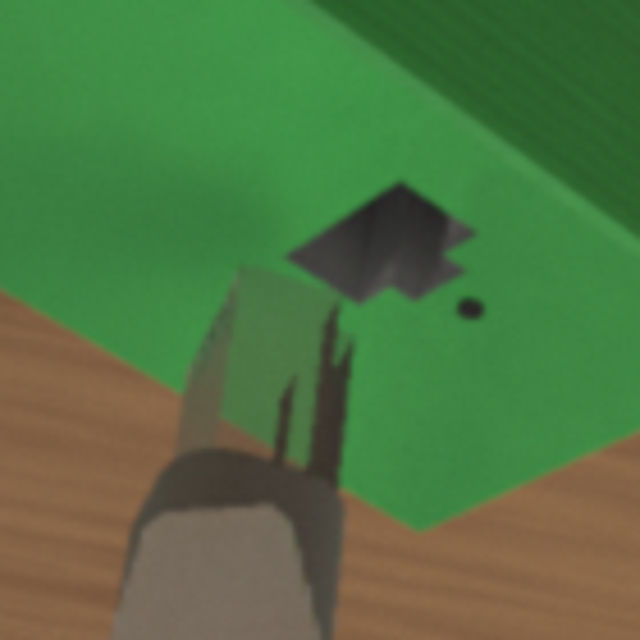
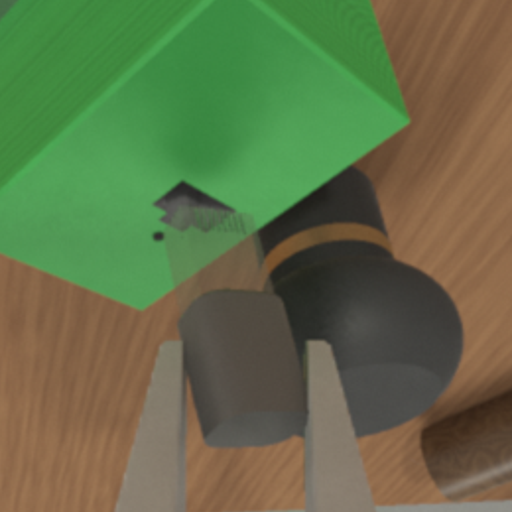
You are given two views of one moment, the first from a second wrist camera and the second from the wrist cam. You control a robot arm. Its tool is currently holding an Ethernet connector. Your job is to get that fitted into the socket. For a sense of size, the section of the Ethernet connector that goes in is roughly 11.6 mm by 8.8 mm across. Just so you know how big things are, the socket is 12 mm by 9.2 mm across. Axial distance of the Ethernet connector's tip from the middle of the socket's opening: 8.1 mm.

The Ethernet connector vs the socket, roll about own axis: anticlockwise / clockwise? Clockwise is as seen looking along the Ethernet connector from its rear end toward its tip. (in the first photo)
anticlockwise

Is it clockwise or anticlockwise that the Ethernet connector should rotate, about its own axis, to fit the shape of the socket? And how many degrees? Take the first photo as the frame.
clockwise, 20°

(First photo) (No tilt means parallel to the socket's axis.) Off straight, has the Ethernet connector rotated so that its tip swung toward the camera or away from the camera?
Away from the camera

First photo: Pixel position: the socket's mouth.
(378, 245)

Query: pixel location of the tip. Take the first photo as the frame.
(262, 329)

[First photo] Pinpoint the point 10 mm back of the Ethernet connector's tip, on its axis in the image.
(245, 452)

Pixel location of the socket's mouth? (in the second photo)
(194, 207)

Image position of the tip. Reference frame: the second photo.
(207, 222)

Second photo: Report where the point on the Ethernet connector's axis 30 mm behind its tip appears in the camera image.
(253, 409)

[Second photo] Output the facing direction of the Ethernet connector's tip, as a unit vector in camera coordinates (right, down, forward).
[-0.21, -0.88, 0.43]

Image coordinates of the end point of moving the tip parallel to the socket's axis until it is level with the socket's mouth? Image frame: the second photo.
(200, 179)

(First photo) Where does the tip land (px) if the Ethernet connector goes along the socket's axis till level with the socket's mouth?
(282, 231)
